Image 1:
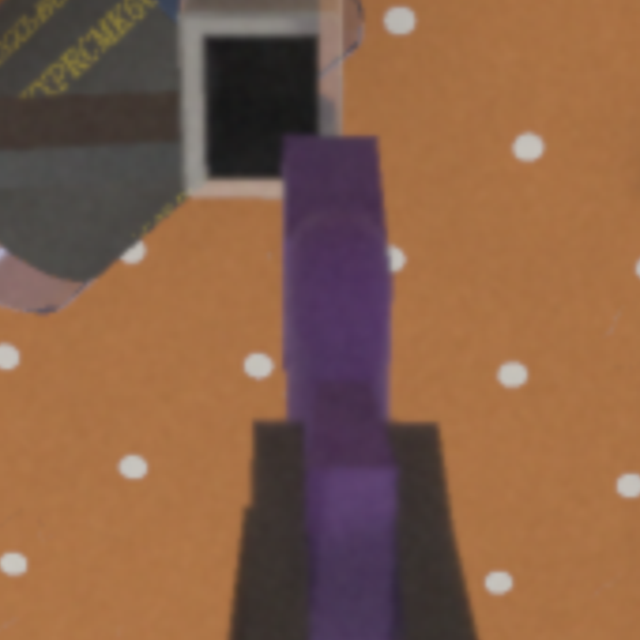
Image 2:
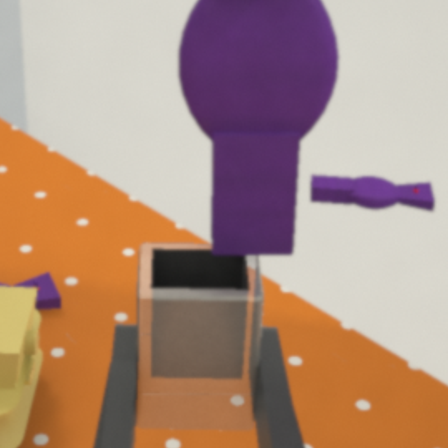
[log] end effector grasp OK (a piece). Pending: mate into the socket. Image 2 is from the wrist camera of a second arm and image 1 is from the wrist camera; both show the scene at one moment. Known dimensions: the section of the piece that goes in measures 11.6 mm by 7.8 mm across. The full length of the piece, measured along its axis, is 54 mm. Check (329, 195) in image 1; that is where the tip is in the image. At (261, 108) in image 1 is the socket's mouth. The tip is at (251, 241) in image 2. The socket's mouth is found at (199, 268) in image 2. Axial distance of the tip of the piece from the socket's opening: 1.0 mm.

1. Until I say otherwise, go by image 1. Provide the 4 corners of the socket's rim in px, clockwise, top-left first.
(203, 36), (318, 36), (318, 179), (206, 179)
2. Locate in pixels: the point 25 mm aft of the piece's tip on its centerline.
(336, 346)
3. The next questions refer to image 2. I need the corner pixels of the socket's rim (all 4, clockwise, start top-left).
(153, 249), (244, 250), (248, 289), (151, 287)
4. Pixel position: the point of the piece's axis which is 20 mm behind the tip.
(255, 115)
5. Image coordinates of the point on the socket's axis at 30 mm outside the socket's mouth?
(207, 71)
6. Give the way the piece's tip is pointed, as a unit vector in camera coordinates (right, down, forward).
[0.01, 0.89, 0.46]
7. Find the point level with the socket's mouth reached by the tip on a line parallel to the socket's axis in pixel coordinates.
(250, 247)
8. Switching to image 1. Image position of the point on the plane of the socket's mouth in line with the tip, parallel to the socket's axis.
(329, 189)
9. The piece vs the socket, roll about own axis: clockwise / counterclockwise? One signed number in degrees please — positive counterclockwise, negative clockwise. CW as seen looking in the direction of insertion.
-1
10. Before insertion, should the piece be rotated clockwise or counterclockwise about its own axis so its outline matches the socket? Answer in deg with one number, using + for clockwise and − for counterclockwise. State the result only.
-1
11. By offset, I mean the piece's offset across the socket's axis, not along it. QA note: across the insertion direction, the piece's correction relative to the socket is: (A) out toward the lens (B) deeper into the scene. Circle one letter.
A
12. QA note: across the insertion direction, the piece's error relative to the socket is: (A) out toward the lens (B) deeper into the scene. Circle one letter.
B
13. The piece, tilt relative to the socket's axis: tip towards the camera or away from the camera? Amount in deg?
1° away
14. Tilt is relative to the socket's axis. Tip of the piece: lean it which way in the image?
Right
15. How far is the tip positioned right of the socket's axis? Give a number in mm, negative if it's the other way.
6.0
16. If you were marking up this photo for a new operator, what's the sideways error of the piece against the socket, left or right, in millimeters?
Right, 6.0 mm
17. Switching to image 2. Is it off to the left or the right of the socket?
right
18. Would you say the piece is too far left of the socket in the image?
No
